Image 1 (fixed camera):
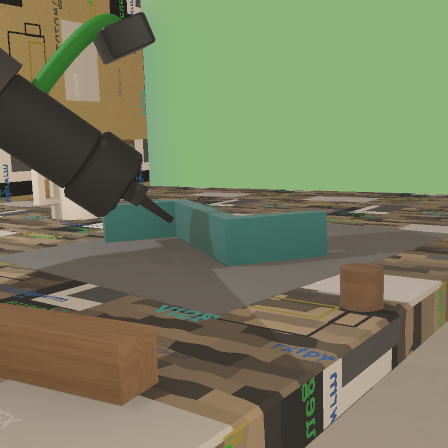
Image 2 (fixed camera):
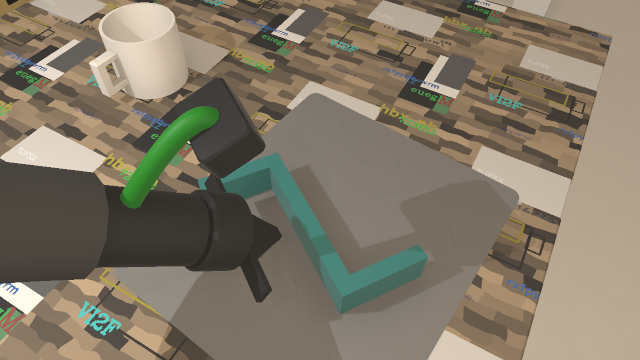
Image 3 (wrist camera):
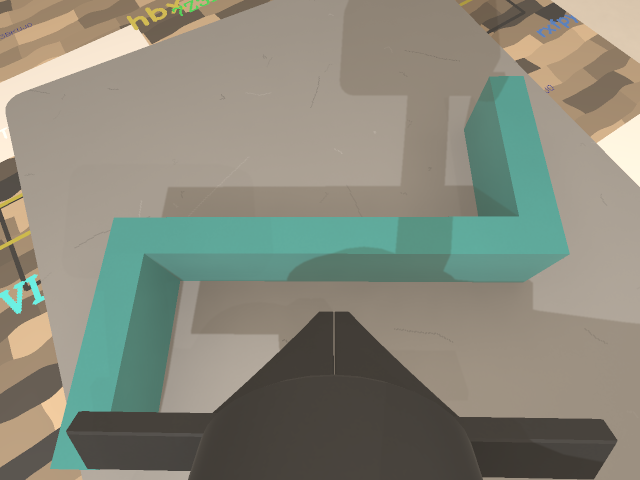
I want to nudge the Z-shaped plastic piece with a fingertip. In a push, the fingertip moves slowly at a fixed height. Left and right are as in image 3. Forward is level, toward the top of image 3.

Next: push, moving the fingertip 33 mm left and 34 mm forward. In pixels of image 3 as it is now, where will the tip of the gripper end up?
(247, 228)

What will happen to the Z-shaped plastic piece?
It slides, and turns clockwise by about 10° (seen from above).
